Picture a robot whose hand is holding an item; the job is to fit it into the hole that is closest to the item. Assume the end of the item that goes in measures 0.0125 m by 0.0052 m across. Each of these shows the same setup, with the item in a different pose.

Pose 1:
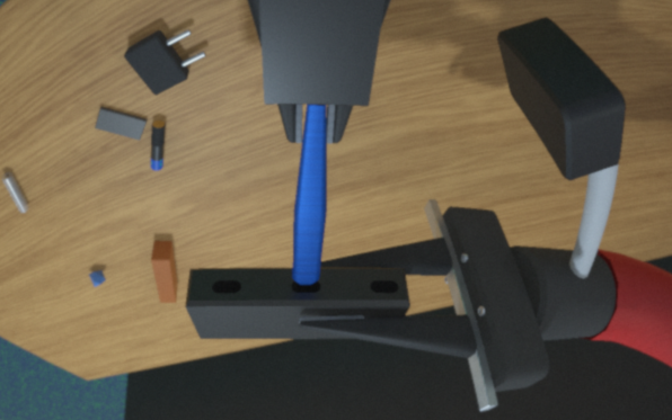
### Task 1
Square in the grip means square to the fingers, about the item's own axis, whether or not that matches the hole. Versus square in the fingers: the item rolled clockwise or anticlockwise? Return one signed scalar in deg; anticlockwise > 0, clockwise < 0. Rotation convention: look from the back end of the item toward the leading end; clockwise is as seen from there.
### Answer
0
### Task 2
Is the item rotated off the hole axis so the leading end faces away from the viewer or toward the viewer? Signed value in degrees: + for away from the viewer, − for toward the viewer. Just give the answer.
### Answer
0
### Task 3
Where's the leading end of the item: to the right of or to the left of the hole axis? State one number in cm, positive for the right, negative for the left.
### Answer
0.0
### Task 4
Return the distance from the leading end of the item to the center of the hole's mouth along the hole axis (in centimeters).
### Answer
0.5

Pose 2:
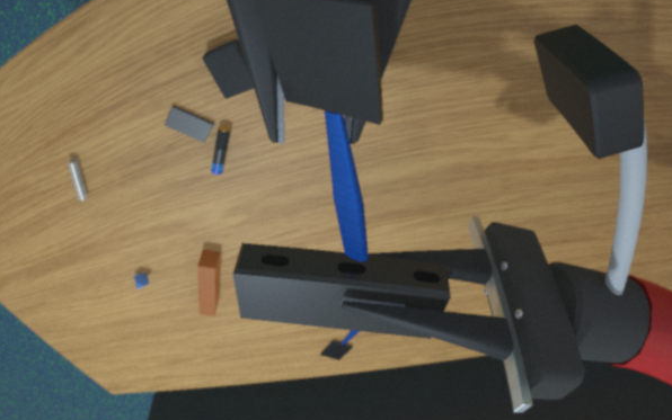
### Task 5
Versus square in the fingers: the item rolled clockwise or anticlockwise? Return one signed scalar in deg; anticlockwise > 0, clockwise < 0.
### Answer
-29
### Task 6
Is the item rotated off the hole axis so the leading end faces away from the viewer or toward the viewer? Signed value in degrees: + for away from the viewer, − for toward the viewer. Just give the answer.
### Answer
19
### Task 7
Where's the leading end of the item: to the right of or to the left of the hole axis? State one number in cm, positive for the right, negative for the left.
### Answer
0.2
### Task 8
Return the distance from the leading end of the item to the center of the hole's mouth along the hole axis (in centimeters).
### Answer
0.7
